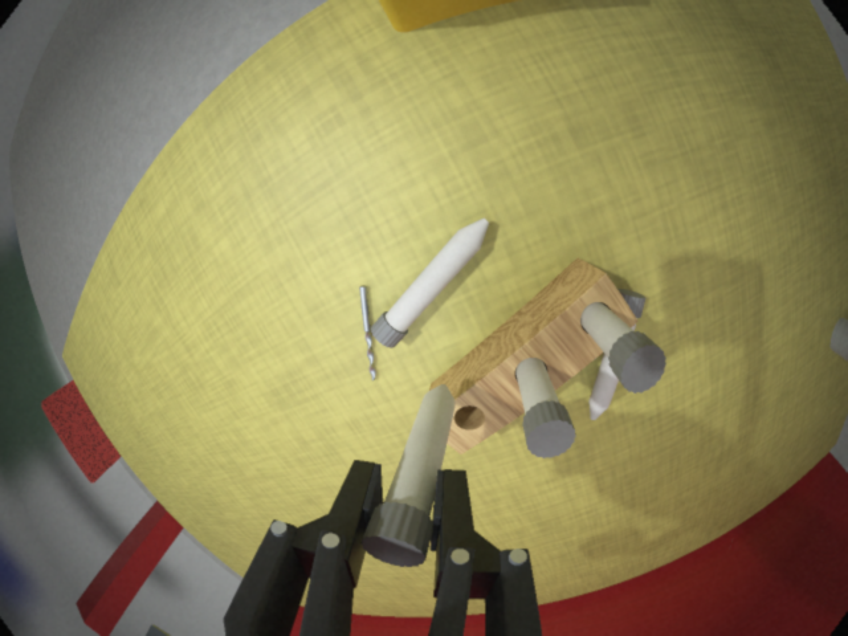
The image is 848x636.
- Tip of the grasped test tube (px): (443, 387)
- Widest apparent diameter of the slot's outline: 31 px
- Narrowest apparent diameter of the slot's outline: 24 px
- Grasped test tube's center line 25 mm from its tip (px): (435, 416)
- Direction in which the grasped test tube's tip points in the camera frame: [0.21, -0.36, 0.91]
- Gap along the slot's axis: 4.5 mm
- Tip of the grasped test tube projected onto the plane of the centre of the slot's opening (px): (444, 382)
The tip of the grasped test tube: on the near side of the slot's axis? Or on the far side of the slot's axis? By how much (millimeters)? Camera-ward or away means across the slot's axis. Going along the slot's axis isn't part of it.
22.5 mm to the near side
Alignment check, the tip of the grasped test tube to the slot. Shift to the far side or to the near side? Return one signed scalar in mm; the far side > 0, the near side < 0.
22.5
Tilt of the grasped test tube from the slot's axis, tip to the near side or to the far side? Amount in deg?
0.5 degrees to the near side
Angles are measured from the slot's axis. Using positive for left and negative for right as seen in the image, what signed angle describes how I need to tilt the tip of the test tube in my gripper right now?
4.0°
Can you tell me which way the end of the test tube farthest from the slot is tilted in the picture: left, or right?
Left
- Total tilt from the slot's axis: 4.0 degrees
